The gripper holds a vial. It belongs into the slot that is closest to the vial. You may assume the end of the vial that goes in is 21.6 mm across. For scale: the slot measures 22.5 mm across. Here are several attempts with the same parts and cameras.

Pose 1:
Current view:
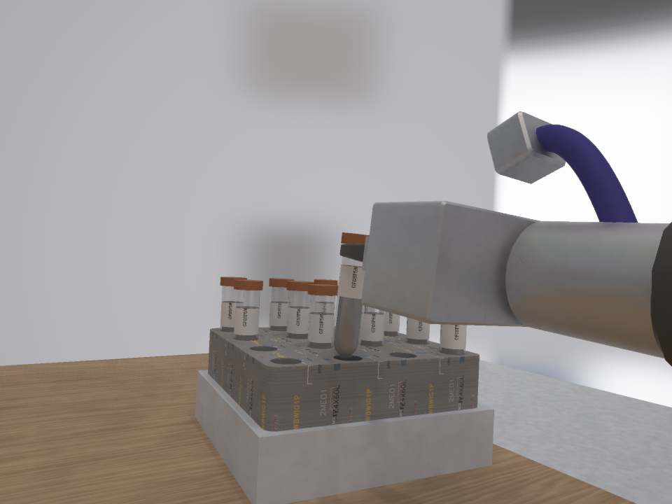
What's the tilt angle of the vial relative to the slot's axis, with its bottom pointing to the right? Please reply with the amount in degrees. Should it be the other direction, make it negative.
-4.3

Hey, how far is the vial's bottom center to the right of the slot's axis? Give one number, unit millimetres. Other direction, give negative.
-3.0

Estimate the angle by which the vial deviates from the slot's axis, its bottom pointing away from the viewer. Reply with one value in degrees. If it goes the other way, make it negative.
1.3

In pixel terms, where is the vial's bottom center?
(344, 357)

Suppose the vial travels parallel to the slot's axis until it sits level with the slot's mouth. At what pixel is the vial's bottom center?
(344, 357)

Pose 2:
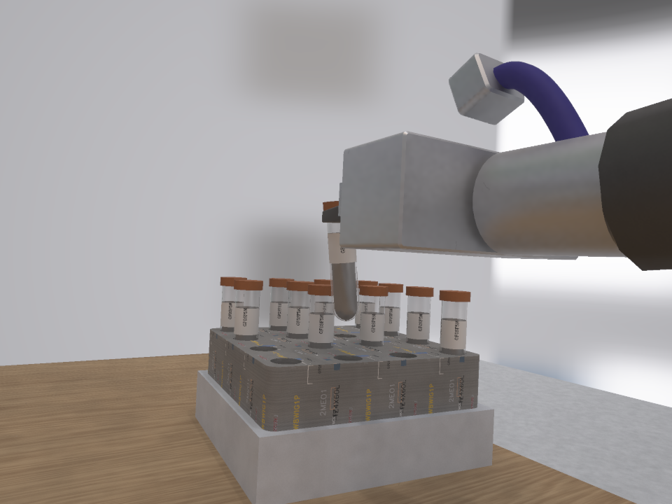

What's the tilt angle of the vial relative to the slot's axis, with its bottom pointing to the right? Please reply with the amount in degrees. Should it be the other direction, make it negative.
6.2

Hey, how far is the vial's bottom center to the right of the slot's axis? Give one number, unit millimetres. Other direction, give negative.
-2.3

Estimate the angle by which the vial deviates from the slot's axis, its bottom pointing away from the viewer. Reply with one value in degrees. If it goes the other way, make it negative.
4.5

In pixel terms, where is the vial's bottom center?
(346, 320)

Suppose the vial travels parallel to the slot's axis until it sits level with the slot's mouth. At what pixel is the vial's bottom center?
(345, 354)

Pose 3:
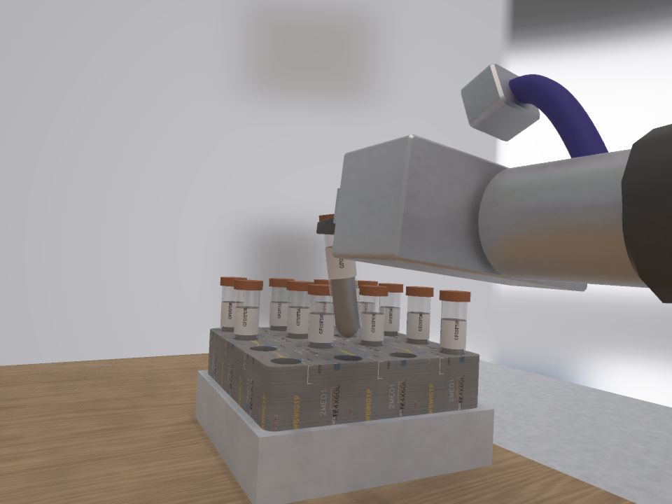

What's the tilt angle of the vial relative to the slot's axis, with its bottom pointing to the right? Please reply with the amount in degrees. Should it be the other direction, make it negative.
8.4

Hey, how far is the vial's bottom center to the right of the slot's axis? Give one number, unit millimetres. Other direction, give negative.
-0.1

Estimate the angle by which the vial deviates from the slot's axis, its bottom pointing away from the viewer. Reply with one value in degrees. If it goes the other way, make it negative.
5.5

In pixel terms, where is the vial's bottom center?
(348, 337)

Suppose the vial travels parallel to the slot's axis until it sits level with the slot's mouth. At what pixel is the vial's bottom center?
(347, 358)

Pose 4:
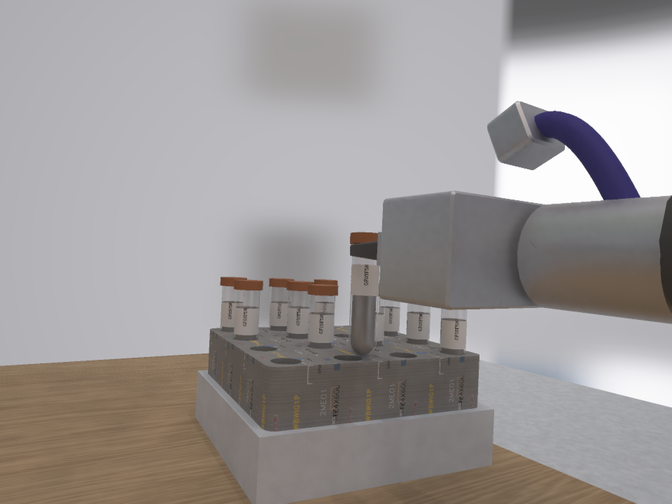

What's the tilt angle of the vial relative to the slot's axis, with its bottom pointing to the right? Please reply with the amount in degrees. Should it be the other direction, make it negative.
0.2

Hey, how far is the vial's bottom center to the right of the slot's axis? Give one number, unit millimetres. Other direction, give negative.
10.5

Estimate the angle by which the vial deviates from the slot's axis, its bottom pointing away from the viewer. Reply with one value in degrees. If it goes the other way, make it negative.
-2.5

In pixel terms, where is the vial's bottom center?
(361, 356)

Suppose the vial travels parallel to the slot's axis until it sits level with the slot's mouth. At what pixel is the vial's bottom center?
(361, 358)

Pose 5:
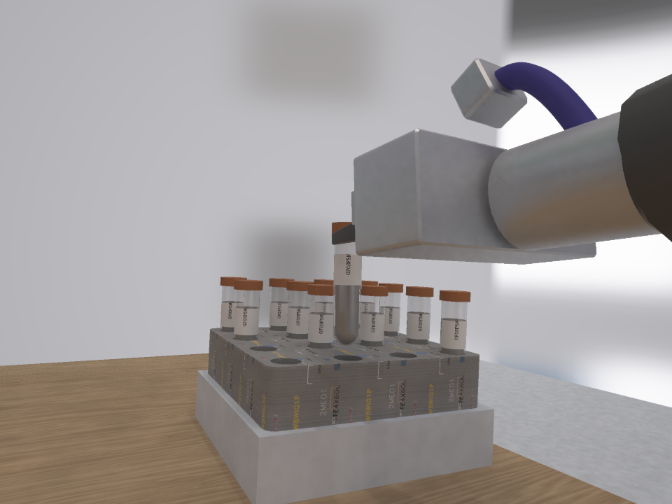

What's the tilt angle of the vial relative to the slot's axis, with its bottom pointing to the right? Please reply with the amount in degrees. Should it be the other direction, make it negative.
1.7

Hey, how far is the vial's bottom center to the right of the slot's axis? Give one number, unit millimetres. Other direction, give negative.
-1.6

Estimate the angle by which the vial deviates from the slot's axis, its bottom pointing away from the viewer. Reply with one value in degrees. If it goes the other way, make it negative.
-0.4

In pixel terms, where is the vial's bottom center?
(346, 345)

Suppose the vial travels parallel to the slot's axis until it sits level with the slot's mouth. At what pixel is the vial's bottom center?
(346, 356)

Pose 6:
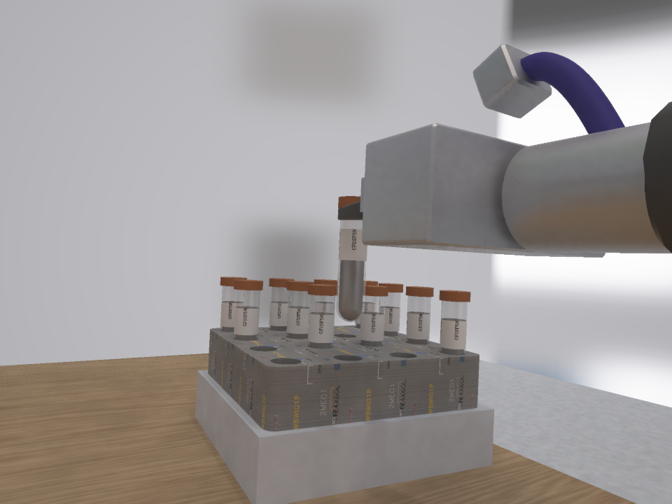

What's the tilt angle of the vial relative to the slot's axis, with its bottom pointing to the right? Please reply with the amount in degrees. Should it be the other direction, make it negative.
0.0

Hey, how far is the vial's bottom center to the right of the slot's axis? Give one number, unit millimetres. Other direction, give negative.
0.0

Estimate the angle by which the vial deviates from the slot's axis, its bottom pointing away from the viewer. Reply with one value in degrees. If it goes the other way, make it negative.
0.0

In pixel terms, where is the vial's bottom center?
(349, 321)

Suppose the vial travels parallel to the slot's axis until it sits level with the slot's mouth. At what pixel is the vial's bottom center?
(348, 357)

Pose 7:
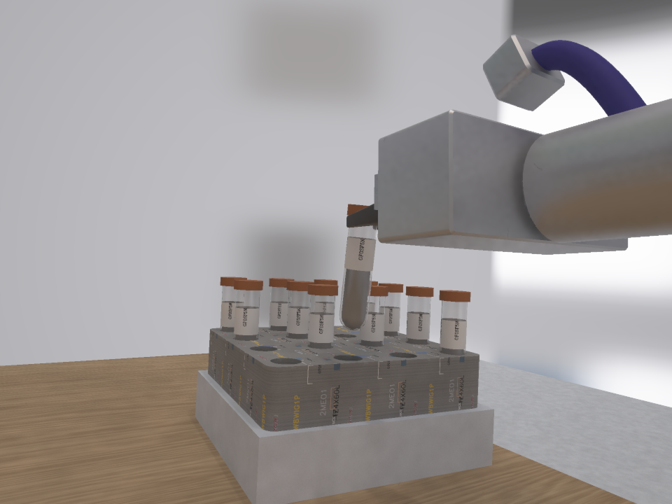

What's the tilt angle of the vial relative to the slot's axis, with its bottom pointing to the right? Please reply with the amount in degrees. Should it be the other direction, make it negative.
-3.5

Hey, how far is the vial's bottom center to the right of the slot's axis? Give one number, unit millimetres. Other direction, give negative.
2.0

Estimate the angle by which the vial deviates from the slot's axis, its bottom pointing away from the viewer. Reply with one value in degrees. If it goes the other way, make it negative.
5.1

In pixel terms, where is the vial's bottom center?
(351, 329)

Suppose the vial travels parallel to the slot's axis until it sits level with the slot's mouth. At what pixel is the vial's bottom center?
(350, 358)

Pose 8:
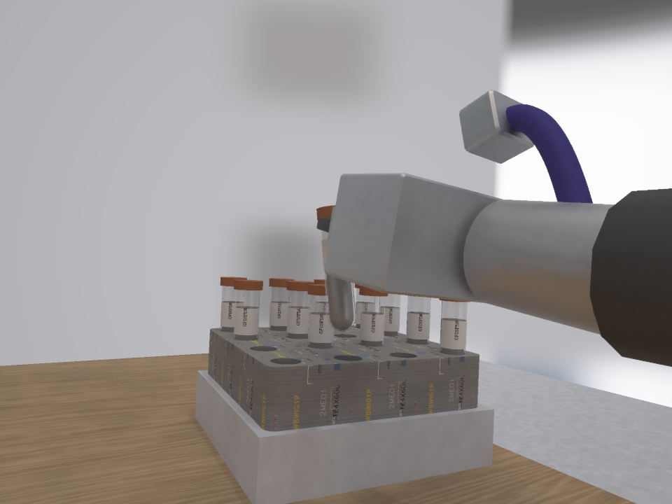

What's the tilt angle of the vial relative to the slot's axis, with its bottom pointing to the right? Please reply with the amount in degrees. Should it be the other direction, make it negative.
7.2

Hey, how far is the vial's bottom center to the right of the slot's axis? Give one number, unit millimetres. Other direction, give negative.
-4.9

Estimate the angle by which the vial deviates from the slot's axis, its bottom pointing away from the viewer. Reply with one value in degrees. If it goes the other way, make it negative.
-3.3

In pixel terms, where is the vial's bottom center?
(342, 331)

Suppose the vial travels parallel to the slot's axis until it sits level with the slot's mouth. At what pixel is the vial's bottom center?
(341, 358)
